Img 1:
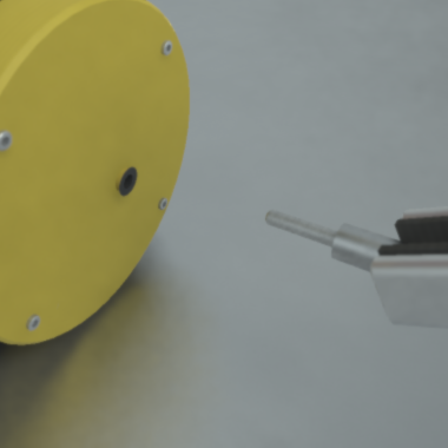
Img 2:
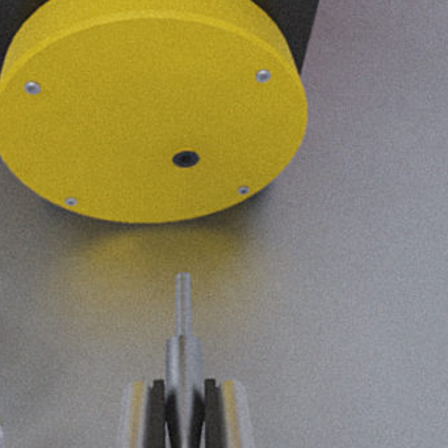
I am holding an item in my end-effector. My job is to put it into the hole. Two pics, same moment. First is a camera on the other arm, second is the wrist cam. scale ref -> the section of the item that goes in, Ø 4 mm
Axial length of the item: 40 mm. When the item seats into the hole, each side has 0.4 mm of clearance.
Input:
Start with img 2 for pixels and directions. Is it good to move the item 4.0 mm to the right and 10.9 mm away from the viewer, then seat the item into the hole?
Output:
Not yet. Swing the item's tail end 3° to the right and 5° away from the viewer, pivoting on its leading end. Then make that move, and push it straight in.
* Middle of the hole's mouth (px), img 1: (128, 181)
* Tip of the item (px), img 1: (268, 216)
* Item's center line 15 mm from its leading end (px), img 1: (326, 236)
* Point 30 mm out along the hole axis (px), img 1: (213, 215)
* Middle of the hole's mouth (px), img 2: (186, 159)
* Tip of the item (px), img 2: (183, 274)
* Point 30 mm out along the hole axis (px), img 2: (193, 235)
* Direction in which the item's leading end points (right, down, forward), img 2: [-0.01, -0.69, 0.73]
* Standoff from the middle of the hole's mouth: 47.2 mm
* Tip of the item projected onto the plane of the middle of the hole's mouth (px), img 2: (172, 140)
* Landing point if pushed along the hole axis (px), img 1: (118, 159)
